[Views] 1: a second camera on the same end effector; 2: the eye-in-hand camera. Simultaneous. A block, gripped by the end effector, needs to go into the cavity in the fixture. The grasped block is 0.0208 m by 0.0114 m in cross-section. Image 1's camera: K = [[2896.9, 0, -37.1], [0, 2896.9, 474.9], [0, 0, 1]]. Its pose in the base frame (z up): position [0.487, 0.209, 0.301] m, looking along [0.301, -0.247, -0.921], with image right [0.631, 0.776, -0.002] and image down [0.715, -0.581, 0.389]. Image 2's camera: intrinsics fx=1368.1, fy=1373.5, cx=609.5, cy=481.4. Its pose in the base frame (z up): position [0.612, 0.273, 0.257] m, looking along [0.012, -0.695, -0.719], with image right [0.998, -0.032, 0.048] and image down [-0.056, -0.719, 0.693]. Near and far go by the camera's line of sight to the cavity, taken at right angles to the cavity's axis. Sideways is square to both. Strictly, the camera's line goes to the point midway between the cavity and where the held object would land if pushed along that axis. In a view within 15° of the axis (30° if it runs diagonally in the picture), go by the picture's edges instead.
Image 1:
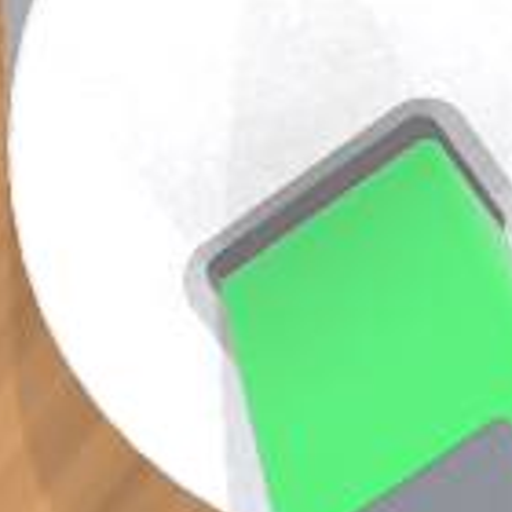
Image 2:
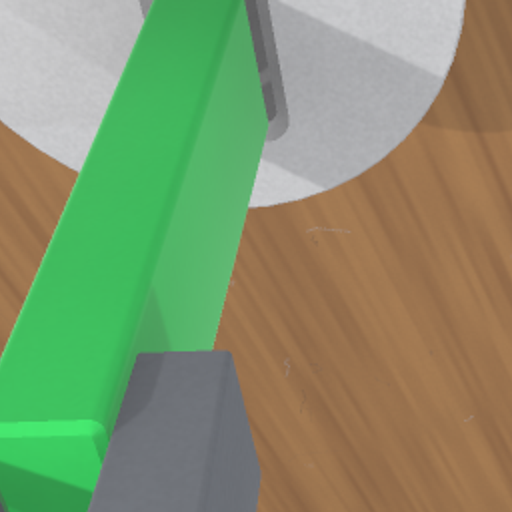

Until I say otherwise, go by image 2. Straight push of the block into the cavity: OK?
Yes. It's lined up and straight, so guide it straight in.
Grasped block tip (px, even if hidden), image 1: [360, 261]
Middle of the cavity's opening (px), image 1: [358, 256]
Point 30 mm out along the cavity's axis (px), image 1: [411, 392]
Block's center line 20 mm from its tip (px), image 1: [394, 350]
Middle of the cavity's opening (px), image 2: [215, 56]
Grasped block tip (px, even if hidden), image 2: [215, 60]
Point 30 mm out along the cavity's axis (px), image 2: [176, 174]
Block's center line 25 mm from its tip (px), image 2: [183, 157]
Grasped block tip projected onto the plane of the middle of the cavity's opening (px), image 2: [216, 56]
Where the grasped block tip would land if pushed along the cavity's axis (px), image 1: [358, 257]
